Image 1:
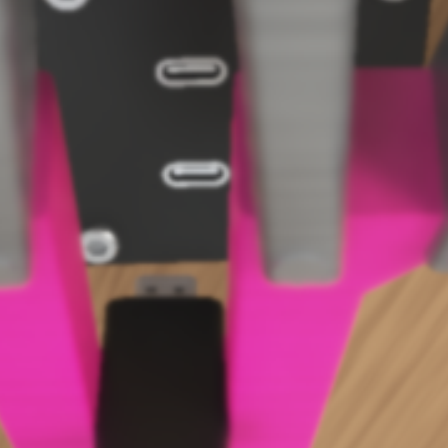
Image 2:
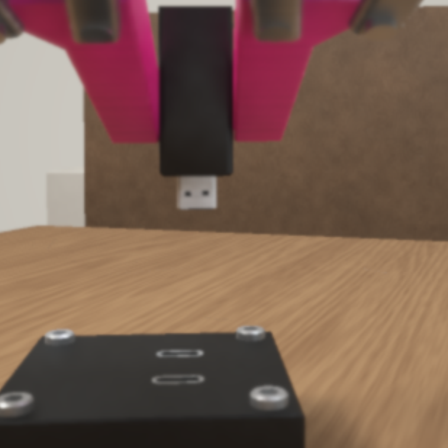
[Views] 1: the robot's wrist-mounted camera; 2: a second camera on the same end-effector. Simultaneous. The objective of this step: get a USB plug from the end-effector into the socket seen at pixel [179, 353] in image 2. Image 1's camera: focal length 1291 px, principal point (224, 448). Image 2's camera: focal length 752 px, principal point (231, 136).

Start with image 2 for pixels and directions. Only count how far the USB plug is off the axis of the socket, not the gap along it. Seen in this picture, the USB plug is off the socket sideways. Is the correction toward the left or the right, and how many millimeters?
Toward the left, 3.8 mm
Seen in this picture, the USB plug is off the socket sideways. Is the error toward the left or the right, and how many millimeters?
Toward the right, 3.8 mm
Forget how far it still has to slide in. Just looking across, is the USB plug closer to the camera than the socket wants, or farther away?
closer
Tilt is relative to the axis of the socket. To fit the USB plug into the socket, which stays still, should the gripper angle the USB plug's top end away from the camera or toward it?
Angle the top end 3 degrees away from the camera.
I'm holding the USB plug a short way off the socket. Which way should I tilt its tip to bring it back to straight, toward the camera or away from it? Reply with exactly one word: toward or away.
toward
